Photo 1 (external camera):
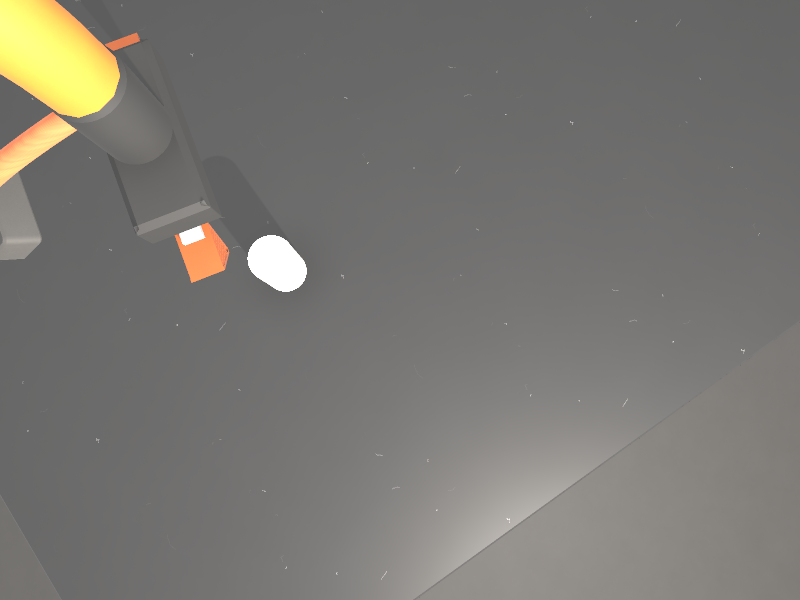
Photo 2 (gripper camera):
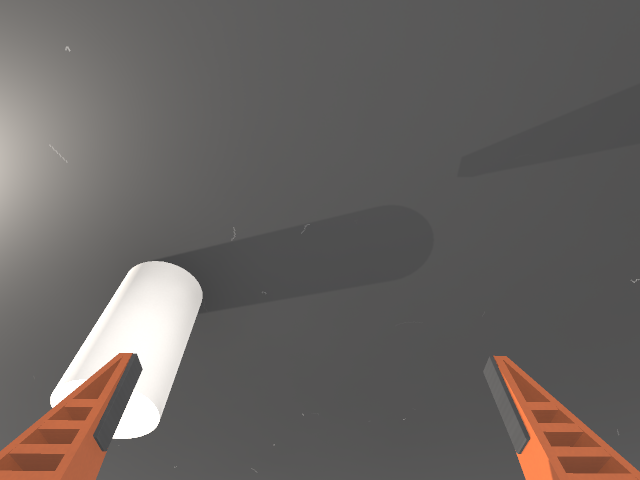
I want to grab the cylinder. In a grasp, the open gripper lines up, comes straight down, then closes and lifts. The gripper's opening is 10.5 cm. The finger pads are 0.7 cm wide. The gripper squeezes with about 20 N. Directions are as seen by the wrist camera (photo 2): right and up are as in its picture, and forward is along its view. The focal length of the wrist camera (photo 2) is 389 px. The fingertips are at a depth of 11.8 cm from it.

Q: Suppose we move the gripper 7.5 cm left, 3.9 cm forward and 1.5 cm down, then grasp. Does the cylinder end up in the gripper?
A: Yes

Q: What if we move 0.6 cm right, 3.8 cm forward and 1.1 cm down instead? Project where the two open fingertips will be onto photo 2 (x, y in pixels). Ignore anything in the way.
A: [199, 359] and [460, 361]

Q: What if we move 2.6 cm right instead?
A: [226, 360] and [570, 363]
